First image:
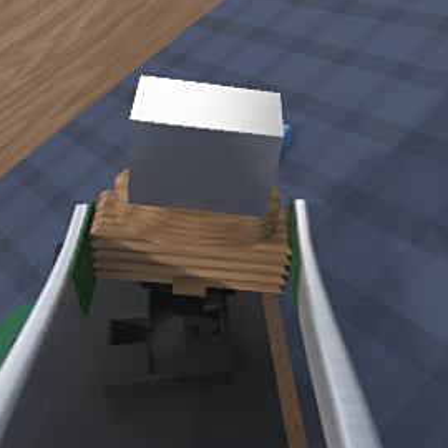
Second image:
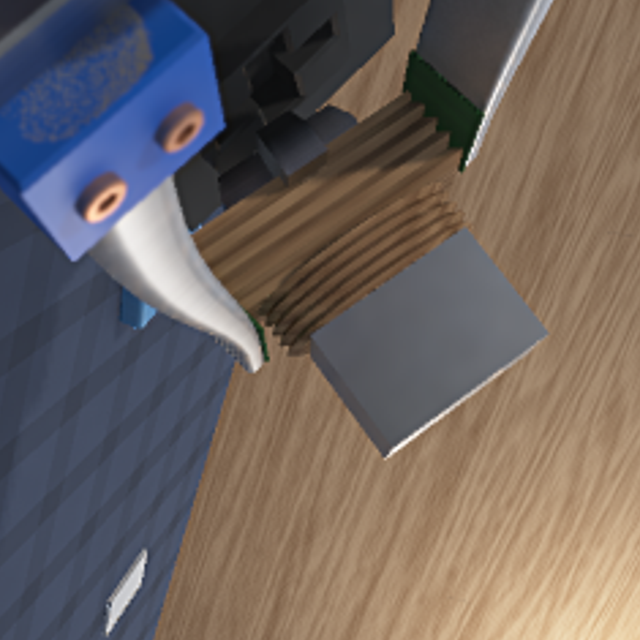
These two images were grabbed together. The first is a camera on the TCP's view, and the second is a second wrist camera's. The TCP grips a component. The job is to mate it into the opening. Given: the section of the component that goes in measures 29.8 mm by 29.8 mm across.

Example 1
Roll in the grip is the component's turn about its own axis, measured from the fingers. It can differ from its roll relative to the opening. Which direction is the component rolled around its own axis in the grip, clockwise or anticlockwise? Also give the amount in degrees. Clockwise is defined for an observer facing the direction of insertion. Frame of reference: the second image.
0.2° anticlockwise
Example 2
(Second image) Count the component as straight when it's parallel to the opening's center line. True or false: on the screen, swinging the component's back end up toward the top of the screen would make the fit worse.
False
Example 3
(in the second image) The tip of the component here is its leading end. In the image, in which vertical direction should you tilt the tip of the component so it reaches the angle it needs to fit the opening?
Down
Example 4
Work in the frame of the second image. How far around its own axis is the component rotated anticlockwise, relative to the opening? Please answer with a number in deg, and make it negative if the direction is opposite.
-6.4
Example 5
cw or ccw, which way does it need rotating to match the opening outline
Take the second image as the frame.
ccw
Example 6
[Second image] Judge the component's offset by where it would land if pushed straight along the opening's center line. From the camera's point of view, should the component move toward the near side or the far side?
Toward the near side.
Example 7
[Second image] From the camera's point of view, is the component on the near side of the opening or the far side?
The far side.
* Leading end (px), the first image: (188, 282)
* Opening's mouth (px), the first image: (166, 324)
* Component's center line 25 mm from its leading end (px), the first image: (196, 217)
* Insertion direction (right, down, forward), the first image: [0.00, 0.76, 0.65]
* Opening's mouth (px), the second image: (277, 84)
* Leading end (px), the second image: (274, 147)
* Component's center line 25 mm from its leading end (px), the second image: (351, 249)
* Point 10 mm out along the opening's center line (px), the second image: (316, 119)
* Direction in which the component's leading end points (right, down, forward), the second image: [-0.59, -0.79, 0.18]
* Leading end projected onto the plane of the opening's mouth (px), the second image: (257, 131)
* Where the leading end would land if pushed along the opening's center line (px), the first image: (190, 293)
